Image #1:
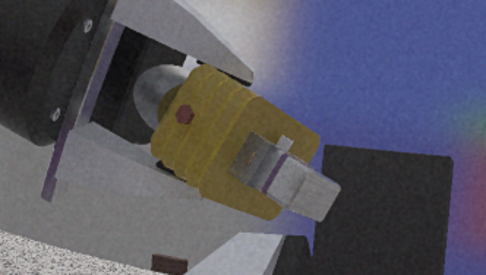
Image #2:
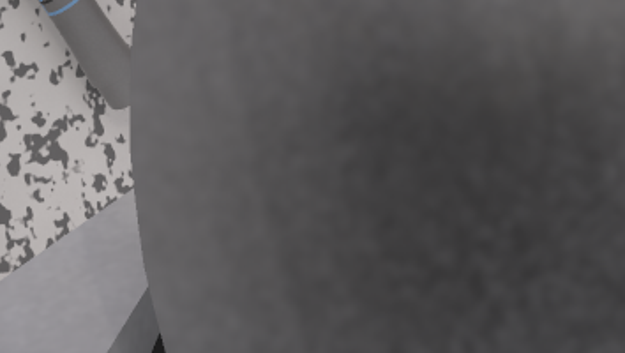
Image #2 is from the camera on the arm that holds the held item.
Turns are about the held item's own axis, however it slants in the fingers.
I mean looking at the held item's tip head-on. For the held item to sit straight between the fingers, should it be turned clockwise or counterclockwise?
Counterclockwise

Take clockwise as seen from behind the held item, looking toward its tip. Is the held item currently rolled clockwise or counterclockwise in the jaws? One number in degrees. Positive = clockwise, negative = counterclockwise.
-13.2

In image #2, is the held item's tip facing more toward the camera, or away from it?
Away

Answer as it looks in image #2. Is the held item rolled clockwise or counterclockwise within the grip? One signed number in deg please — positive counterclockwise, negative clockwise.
13.2
